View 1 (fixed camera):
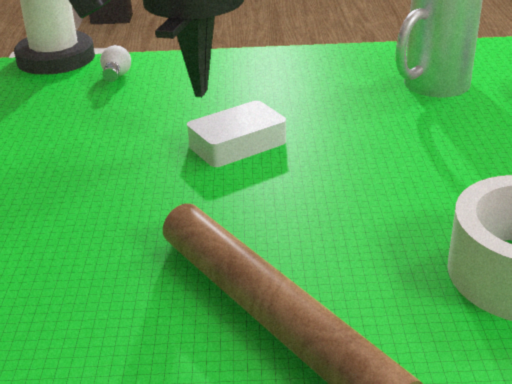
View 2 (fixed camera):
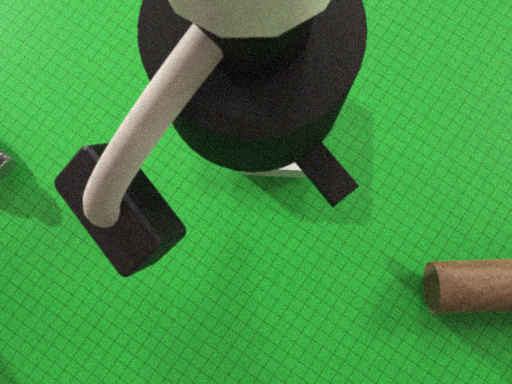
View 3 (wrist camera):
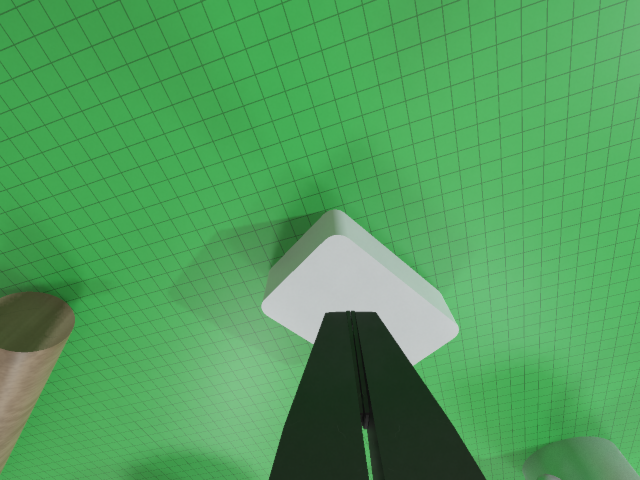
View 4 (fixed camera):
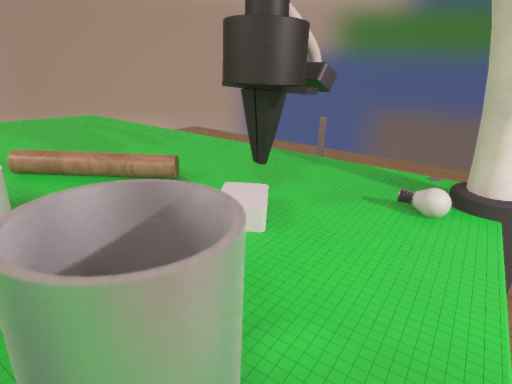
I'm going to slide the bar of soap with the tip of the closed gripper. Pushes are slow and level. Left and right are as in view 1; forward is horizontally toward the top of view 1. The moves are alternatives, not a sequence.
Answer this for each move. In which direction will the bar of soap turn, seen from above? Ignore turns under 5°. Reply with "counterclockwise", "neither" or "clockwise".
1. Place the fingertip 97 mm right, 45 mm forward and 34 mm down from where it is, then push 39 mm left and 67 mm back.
clockwise
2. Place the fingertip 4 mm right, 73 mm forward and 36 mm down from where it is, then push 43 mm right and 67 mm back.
clockwise
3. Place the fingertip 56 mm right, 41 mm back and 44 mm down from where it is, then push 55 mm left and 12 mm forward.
clockwise
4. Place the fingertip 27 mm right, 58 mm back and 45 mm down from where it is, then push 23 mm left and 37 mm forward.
clockwise
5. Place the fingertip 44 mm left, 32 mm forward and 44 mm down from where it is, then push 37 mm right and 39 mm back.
counterclockwise
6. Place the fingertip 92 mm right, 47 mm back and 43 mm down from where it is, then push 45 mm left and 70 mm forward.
counterclockwise
